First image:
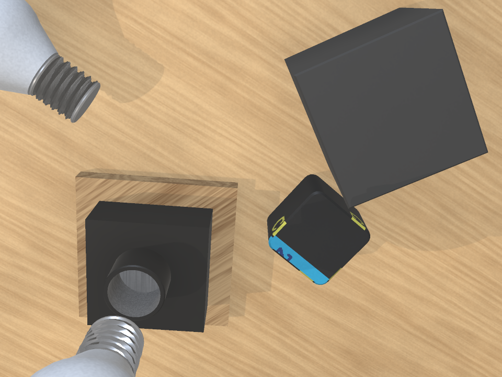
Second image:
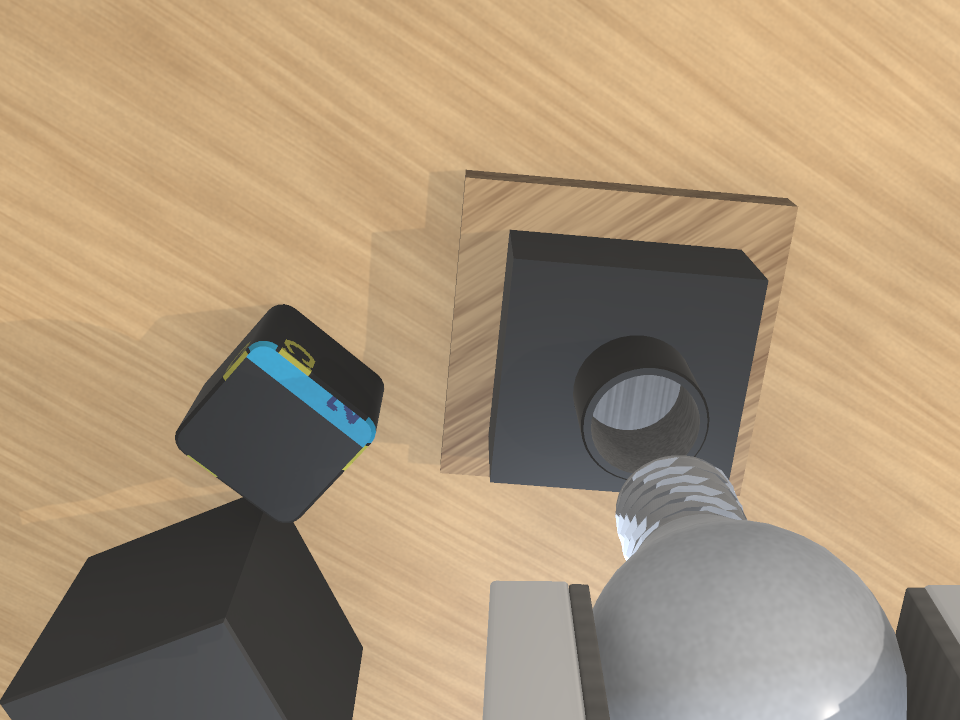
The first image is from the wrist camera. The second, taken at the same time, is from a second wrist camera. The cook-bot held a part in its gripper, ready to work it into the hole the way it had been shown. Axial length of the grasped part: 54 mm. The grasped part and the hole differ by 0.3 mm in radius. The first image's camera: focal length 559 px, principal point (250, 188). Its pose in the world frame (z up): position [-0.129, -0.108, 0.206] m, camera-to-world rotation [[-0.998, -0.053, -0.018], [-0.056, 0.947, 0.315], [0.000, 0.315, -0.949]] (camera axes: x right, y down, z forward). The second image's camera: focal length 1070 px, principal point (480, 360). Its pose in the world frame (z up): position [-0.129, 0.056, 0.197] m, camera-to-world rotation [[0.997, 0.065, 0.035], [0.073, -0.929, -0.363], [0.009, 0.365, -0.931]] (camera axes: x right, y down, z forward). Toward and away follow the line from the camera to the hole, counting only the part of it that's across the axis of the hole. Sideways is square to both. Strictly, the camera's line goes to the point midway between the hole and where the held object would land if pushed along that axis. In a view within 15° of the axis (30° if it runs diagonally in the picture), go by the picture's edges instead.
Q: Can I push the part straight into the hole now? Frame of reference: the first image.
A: Yes. It's lined up and straight, so slide it straight in.
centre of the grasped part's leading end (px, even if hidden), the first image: (115, 339)
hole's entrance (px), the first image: (133, 293)
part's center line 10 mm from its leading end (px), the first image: (107, 360)
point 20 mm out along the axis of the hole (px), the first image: (120, 327)
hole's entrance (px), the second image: (645, 425)
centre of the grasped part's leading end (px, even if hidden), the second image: (674, 506)
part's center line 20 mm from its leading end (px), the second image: (703, 587)
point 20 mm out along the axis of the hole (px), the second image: (666, 483)
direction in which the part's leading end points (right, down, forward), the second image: [-0.01, -0.37, 0.93]
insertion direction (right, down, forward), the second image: [-0.01, -0.37, 0.93]
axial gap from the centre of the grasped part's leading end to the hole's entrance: 26.6 mm
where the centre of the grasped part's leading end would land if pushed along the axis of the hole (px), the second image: (644, 425)
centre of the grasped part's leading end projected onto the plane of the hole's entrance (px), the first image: (134, 293)
